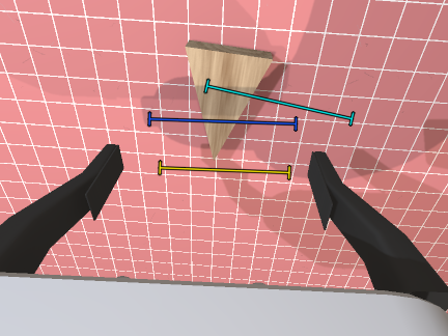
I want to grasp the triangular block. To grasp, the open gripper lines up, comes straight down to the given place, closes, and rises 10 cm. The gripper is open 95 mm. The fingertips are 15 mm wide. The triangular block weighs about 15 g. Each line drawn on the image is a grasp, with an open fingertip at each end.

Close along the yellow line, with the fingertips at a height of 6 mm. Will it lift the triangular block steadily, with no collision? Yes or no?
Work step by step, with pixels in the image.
Open fingertips: [159, 167] and [289, 172]
Way in: clear.
Between the pads: nothing. They close 6 mm to the side of it.
Answer: No
